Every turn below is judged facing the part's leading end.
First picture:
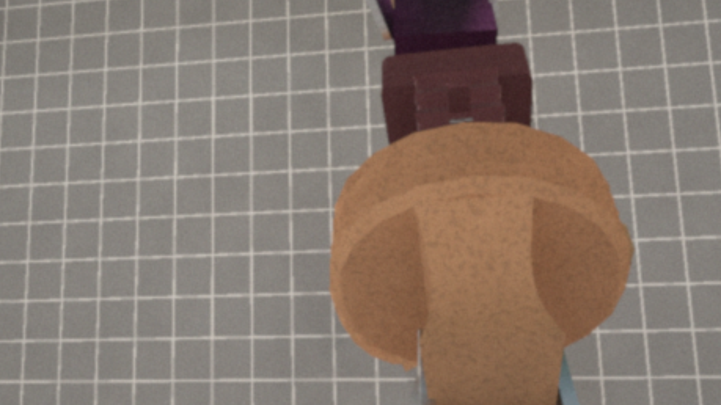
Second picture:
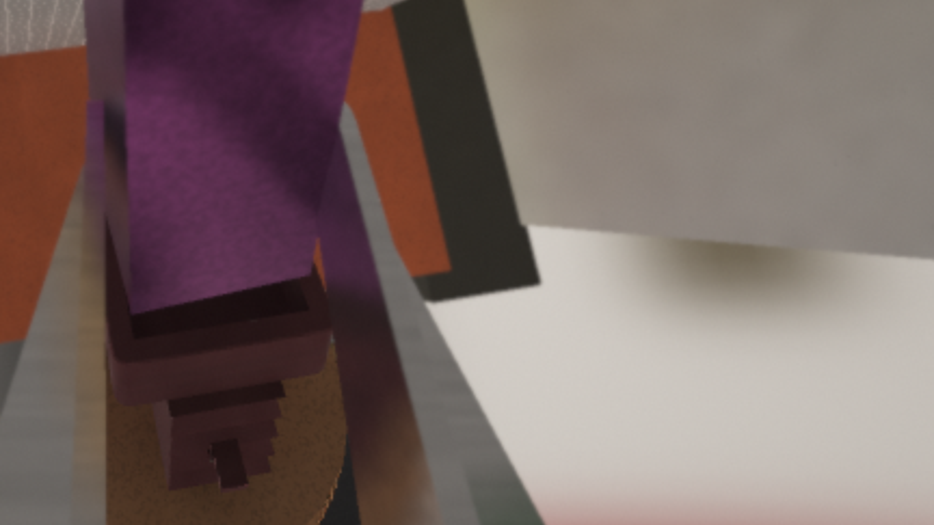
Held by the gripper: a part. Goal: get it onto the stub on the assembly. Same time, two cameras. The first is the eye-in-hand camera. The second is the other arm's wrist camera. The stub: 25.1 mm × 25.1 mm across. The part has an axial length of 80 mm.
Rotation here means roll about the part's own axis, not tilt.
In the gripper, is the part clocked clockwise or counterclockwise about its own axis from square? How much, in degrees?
clockwise, 6 degrees
